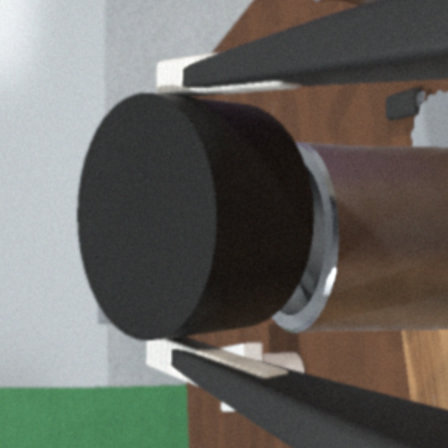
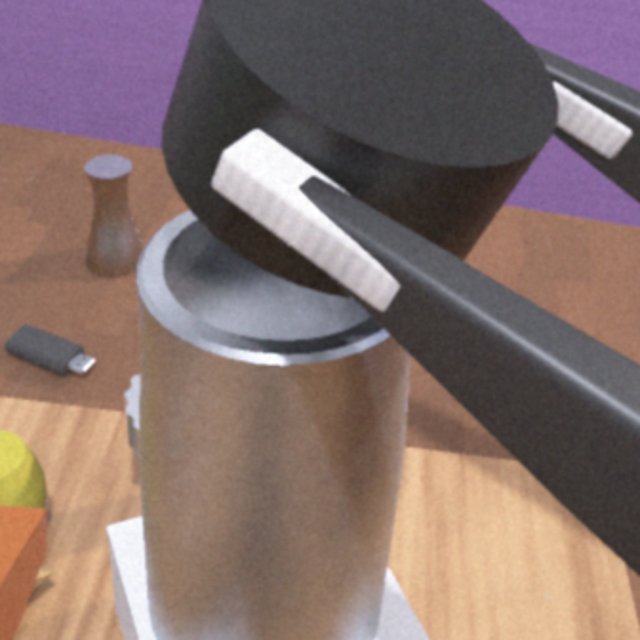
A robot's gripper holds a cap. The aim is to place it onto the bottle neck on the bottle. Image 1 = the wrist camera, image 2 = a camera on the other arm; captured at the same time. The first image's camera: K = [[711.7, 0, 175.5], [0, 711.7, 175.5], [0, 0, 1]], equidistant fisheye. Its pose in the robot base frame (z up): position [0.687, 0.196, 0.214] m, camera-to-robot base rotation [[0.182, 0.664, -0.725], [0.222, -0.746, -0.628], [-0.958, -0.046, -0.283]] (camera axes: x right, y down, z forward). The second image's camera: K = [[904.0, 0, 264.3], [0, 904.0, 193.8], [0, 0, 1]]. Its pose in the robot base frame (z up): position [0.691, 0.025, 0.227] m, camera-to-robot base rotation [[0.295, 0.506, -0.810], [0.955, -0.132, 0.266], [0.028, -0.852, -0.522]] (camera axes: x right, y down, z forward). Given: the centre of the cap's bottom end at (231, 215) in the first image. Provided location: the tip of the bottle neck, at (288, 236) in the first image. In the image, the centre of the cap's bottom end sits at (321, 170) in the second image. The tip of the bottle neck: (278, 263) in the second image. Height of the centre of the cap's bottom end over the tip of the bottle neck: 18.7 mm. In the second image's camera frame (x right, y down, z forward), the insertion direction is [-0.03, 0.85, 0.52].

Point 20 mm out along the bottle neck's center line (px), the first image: (219, 235)
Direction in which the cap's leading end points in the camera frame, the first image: [0.80, 0.02, 0.60]
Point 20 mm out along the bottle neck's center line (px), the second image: (283, 169)
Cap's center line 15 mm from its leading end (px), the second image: (353, 105)
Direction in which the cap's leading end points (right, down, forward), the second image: [-0.31, 0.69, 0.65]
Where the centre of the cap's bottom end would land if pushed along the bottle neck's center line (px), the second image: (315, 256)
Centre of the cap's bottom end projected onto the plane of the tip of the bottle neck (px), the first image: (296, 217)

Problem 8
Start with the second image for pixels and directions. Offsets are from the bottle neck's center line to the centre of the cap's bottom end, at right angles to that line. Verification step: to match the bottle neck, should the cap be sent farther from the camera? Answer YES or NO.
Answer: NO

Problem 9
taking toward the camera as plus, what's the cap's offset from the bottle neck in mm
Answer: -2.8 mm

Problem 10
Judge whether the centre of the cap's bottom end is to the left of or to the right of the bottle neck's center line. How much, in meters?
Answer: Right, 0.0067 m

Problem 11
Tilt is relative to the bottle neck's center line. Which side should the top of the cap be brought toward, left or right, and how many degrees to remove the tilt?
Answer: Left, 17°

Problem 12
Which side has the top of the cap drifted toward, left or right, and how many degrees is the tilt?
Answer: Right, 17°

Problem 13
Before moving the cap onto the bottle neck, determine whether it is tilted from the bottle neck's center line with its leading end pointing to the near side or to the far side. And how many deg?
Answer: Far side, 11 degrees

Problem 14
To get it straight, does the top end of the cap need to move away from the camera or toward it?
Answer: Away

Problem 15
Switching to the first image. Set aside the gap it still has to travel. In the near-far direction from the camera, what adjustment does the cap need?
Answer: Move it farther from the camera.

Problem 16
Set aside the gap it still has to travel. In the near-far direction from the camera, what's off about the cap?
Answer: It's too near the camera.
